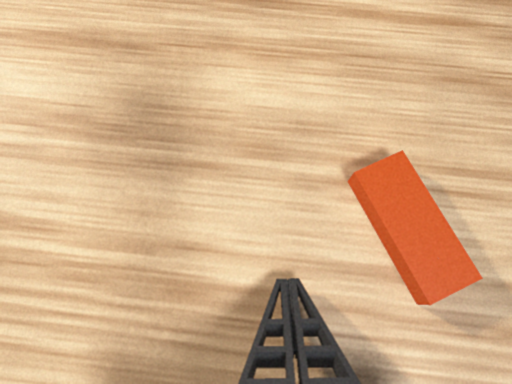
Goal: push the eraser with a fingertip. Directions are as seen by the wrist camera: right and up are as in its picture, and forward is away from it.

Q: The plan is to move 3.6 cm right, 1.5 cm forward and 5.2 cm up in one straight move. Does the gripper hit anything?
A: Yes
